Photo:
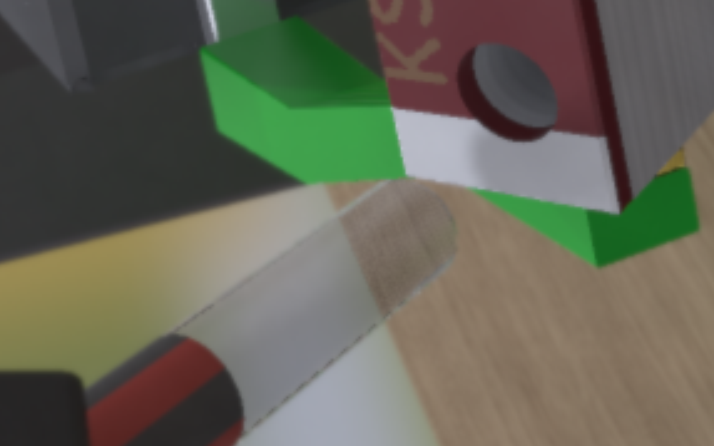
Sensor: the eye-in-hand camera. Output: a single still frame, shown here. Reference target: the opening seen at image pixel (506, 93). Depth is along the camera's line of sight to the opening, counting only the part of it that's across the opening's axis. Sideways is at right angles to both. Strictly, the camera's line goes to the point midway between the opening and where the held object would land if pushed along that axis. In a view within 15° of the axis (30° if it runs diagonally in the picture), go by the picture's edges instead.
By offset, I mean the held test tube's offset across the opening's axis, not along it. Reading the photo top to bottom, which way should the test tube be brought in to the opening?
Toward the top
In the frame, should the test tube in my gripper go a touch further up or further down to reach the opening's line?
up
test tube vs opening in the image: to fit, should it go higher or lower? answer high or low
high
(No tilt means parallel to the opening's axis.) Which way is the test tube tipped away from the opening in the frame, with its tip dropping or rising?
dropping
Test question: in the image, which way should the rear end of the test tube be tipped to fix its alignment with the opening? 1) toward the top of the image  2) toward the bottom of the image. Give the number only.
2
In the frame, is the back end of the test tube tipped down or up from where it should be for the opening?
up
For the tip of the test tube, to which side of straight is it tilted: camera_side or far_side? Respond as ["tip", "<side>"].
["tip", "far_side"]
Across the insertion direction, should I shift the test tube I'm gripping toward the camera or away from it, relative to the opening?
I should shift it toward the camera.
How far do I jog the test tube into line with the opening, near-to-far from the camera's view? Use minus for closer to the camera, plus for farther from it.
-8.2 mm
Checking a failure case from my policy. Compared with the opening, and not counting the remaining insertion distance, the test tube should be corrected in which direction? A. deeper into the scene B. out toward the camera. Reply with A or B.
B
